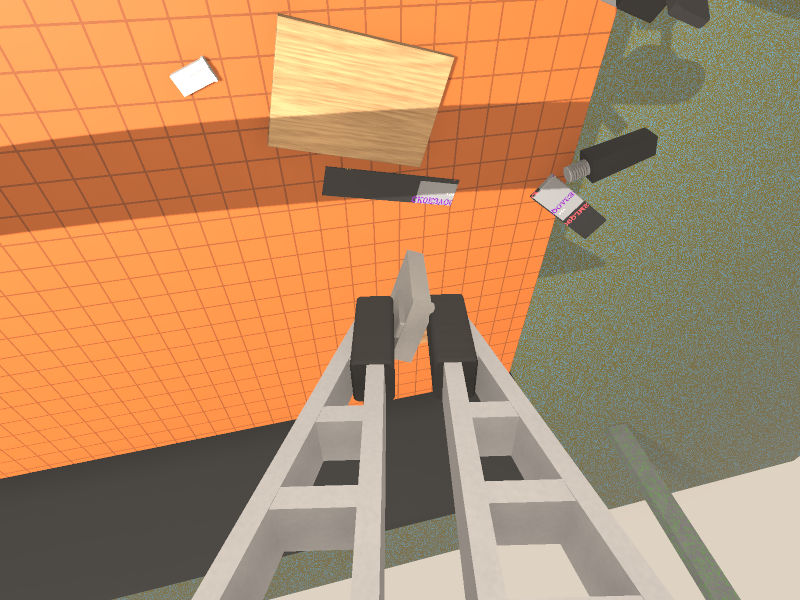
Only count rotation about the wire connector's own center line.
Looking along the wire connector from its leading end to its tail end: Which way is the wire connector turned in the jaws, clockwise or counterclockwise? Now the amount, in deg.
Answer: counterclockwise, 19°
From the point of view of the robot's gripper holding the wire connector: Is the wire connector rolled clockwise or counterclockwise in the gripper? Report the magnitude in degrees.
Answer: clockwise, 19°
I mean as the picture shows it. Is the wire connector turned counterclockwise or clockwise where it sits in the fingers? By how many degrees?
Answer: clockwise, 19°
